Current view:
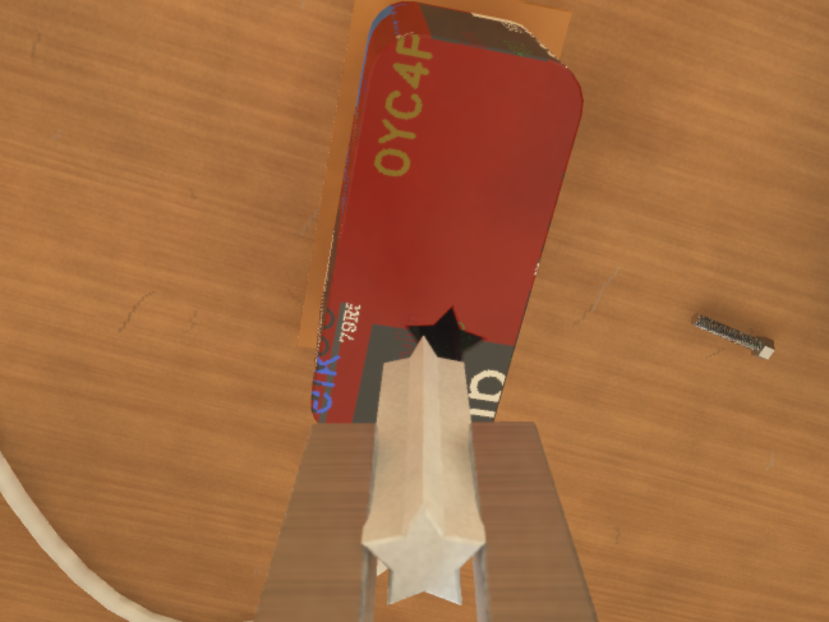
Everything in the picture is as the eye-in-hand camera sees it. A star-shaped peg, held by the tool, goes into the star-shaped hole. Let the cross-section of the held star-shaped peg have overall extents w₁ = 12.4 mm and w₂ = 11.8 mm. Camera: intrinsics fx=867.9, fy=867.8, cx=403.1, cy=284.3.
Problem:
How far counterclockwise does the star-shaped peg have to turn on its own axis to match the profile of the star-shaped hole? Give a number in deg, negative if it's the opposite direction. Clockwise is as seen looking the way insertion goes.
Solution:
-12
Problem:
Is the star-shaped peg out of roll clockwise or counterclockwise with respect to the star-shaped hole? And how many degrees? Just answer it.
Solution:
12 degrees counterclockwise
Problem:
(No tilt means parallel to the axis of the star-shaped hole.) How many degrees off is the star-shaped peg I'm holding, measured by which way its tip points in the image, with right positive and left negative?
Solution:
2°
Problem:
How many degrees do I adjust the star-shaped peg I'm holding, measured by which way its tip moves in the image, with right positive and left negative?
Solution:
-2°
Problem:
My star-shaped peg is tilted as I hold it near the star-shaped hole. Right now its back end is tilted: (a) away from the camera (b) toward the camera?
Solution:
b
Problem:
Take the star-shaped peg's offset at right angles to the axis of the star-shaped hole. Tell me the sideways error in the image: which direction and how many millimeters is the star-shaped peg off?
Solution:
Left, 3.8 mm
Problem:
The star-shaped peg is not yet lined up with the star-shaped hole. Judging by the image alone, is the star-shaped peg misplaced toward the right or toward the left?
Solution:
Toward the left
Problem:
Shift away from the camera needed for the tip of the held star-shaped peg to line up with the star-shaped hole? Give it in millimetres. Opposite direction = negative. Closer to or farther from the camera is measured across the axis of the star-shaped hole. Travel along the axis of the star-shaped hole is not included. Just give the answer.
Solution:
4.5
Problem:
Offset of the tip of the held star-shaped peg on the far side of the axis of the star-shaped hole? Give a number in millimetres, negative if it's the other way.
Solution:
-4.5
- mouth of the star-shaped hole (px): (443, 344)
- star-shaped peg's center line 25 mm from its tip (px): (423, 446)
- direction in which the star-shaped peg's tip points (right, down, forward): [0.02, -0.27, 0.96]
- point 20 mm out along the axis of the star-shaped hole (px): (453, 407)
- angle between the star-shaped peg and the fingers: 9 degrees
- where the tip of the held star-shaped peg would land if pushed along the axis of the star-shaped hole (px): (418, 324)
